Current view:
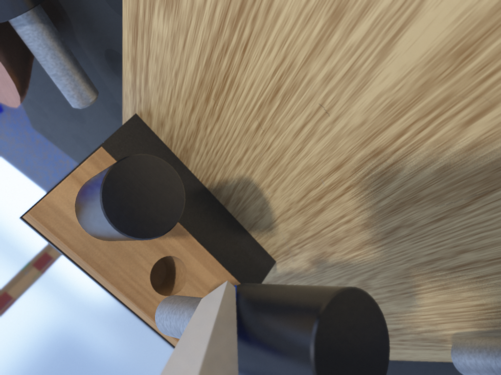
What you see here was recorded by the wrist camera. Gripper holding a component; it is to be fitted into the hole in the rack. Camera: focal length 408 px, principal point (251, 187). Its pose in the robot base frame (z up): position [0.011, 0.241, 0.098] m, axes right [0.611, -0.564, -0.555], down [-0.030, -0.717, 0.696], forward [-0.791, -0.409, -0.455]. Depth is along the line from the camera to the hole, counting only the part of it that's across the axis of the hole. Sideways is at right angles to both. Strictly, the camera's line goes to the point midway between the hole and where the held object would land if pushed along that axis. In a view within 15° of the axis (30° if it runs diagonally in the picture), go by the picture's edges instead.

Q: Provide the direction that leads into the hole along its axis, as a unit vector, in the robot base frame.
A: [-0.99, -0.12, 0.00]
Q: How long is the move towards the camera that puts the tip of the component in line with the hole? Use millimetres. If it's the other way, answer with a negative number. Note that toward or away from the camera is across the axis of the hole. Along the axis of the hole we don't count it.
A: -5
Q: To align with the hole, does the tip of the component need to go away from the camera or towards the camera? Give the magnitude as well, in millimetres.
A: away, 5 mm
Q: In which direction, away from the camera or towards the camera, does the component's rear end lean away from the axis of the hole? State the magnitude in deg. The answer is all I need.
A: away, 3 degrees
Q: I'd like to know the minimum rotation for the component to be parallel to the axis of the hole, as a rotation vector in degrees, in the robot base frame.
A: [1, -5, 1]
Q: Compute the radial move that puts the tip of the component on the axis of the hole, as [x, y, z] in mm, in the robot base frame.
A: [-0.2, 1.9, -16.5]
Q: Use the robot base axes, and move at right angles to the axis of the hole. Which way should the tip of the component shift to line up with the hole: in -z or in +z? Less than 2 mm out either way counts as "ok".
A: -z
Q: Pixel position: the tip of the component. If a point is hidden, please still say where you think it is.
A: (171, 314)
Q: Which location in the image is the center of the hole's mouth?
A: (169, 275)
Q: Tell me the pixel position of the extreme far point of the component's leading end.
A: (183, 318)
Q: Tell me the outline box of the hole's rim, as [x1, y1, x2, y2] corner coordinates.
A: [150, 255, 187, 296]
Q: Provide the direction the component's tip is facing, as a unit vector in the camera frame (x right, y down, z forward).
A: [-0.60, 0.16, 0.78]
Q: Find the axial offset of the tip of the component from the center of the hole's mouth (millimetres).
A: 28 mm
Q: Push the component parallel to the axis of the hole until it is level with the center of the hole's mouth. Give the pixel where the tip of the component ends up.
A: (149, 306)
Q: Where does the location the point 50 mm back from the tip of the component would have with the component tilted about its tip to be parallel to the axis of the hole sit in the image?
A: (231, 338)
